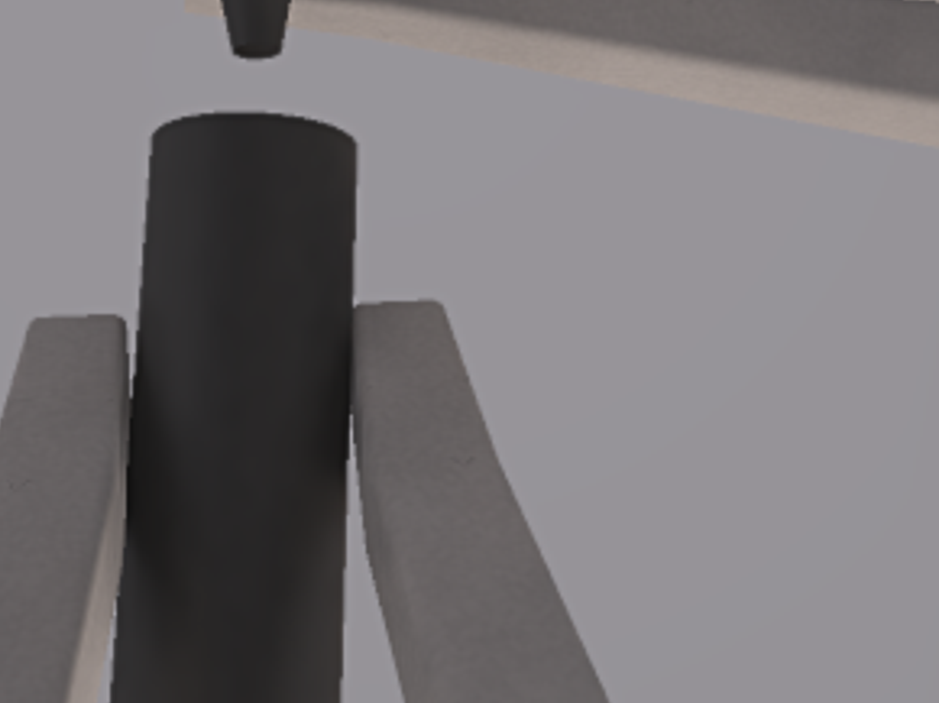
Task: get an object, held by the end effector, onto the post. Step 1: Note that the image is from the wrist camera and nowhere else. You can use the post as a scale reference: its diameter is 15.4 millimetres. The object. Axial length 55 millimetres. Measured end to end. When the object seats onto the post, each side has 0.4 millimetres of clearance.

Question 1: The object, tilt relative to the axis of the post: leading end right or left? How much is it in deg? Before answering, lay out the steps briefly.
Leading end at (255, 140)
30 mm back along its center line: (237, 487)
If it were straight, that would be at (260, 487)
The difference has a component of 23.2 px left
At about 11.98 px/mm, that's 23.2 / 11.98 = 1.9 mm
Its back end leans asin(1.9 / 30) = 4° that way, so its leading end points right
Answer: 4 degrees right
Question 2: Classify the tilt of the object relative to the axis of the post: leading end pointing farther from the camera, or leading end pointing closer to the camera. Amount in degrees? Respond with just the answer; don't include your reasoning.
0 degrees
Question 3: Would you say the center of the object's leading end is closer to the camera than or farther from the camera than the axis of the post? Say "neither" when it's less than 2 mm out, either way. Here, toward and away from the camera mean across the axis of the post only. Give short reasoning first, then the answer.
Leading end at (255, 140), post at (256, 51)
Gap along the axis ≈ 8.4 mm
Pushed straight on, it lands at (253, 51)
Its miss has a component of 0.1 px closer to the camera
Scale that way ≈ 3.48 px/mm
Offset = 0.1 / 3.48 = 0.0 mm
Answer: neither
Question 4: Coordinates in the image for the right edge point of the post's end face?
(282, 51)
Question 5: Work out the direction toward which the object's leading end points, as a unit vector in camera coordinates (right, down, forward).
[0.03, -0.93, 0.36]
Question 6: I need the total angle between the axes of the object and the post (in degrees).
4
